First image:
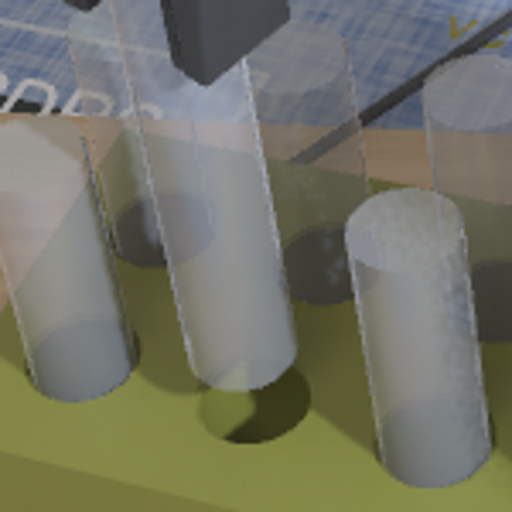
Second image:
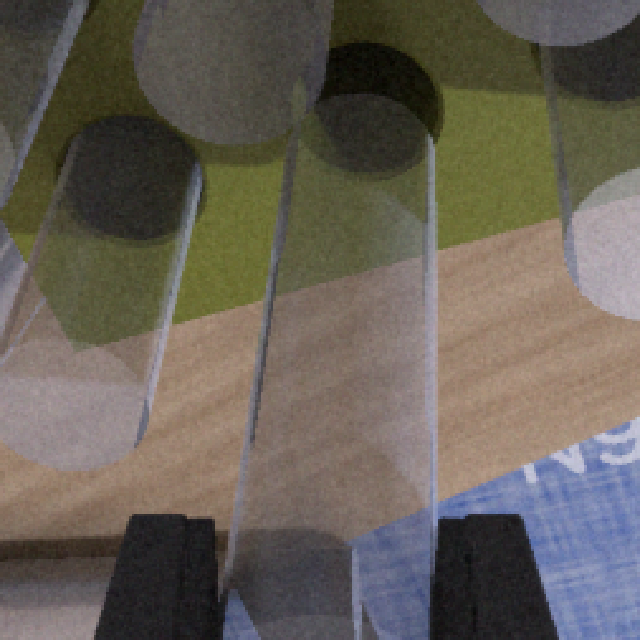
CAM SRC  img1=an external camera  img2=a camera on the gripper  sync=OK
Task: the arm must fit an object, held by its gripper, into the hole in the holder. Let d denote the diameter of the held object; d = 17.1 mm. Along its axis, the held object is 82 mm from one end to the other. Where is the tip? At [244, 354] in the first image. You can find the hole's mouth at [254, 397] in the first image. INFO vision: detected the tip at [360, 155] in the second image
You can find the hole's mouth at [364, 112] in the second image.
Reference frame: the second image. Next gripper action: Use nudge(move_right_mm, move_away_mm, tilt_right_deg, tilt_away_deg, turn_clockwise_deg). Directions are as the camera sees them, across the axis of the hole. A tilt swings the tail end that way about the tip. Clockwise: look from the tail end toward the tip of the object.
nudge(0.0, -0.3, 0, 0, 0)
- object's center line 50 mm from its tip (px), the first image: [195, 115]
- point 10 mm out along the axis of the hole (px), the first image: [245, 353]
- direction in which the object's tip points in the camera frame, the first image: [0.11, 0.79, 0.60]
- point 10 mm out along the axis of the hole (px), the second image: [361, 153]
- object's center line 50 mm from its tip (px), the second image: [341, 429]
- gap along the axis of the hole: 10.1 mm
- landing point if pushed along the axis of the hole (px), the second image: [363, 114]
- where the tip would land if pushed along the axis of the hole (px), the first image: [253, 398]
